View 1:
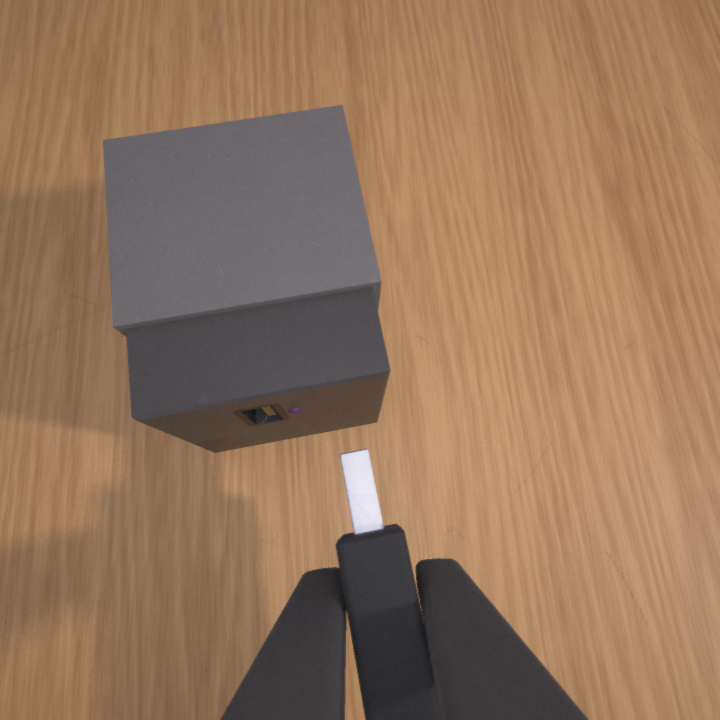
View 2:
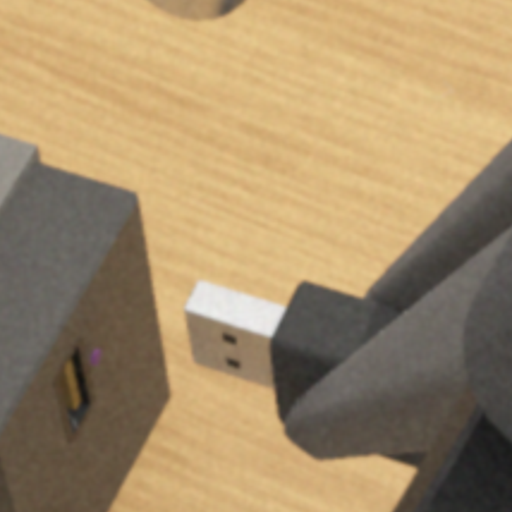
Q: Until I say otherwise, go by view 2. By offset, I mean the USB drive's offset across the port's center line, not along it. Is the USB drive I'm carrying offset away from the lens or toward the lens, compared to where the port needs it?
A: It's offset away from the lens.

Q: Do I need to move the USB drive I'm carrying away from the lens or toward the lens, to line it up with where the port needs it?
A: I need to move it toward the lens.

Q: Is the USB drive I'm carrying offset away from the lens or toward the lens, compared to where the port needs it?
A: It's offset away from the lens.

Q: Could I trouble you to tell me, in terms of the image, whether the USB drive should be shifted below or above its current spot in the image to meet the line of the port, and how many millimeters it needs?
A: Below, 12.2 mm

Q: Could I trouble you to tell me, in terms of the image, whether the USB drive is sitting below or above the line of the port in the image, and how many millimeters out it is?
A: Above, 12.2 mm

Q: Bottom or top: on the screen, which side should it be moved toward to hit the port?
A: bottom
